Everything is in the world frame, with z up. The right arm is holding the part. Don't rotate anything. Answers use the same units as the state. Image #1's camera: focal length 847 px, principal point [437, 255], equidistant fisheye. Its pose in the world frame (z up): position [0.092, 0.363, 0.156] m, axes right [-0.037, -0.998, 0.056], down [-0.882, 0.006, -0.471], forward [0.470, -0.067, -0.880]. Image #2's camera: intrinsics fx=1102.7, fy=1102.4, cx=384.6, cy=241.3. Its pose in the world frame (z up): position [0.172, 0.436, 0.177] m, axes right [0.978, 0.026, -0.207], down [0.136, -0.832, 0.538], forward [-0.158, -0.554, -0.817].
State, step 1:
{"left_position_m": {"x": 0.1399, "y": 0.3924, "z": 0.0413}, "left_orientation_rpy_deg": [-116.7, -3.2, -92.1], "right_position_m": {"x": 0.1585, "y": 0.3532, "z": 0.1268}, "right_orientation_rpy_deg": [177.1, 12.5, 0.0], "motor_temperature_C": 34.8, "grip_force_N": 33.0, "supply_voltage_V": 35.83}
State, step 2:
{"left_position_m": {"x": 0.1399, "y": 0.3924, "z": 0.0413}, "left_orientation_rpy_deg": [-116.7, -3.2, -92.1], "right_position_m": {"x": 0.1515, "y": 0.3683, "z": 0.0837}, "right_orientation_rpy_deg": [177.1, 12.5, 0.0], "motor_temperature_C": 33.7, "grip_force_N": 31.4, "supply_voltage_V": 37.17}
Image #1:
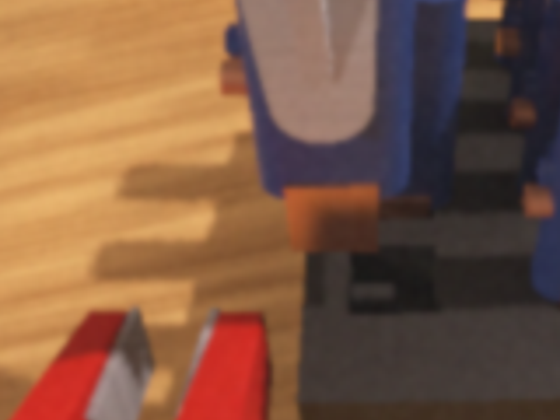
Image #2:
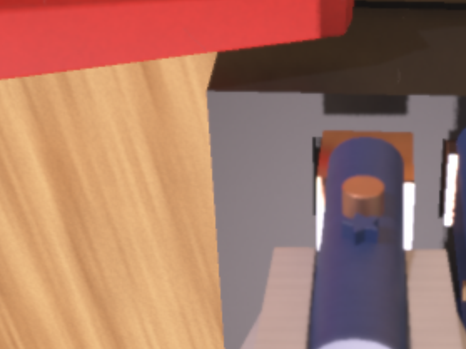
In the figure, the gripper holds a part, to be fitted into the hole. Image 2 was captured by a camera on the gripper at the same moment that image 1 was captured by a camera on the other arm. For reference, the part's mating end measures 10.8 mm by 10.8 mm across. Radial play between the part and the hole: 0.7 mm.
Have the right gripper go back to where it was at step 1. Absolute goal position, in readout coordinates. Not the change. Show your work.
Now at {"x": 0.1515, "y": 0.3683, "z": 0.0837}
Move by {"x": 0.0070, "y": -0.0151, "z": 0.0431}
x: 0.1515 + 0.0070 = 0.1585
y: 0.3683 - 0.0151 = 0.3532
z: 0.0837 + 0.0431 = 0.1268
Final answer: {"x": 0.1585, "y": 0.3532, "z": 0.1268}
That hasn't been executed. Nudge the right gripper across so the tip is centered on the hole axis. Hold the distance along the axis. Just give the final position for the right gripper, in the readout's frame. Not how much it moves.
{"x": 0.1504, "y": 0.3609, "z": 0.0839}
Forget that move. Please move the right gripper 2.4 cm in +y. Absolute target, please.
{"x": 0.1515, "y": 0.3923, "z": 0.0837}
